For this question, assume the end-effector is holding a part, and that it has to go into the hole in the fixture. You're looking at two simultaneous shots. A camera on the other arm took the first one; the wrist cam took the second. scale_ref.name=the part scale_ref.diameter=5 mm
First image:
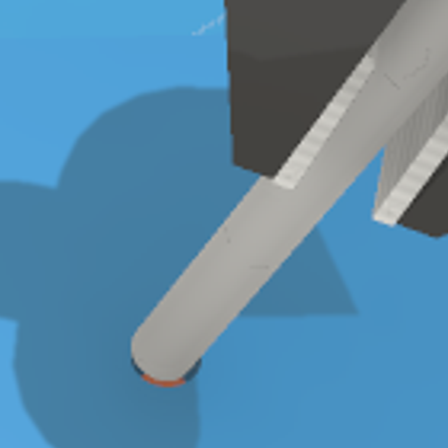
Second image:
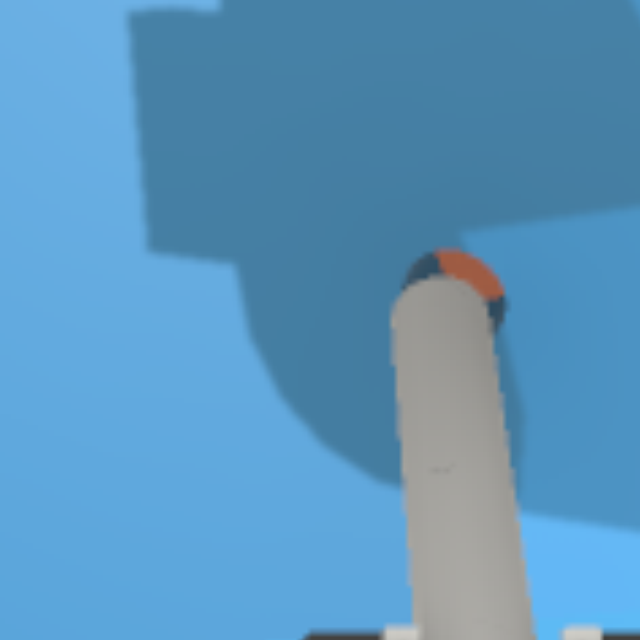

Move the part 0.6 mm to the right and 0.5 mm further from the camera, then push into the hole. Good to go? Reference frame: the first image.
Not yet. Tilt the part's back end 18.4 degrees to the left and 3.7 degrees further from the camera, pivoting on its tip. Then make that move, and slide it straight in.
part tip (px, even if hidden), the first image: (158, 355)
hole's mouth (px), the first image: (166, 356)
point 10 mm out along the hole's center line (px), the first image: (175, 281)
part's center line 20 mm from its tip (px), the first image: (263, 230)
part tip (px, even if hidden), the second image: (439, 314)
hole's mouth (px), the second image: (453, 299)
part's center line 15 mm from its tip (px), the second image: (456, 464)
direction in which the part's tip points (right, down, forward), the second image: [-0.07, -0.60, 0.79]
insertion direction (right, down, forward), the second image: [0.25, -0.56, 0.79]
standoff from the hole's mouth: 0.7 mm
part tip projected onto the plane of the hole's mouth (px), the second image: (443, 308)
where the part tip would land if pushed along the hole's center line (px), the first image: (157, 361)

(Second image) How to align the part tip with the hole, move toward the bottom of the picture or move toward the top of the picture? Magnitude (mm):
0.6 mm up
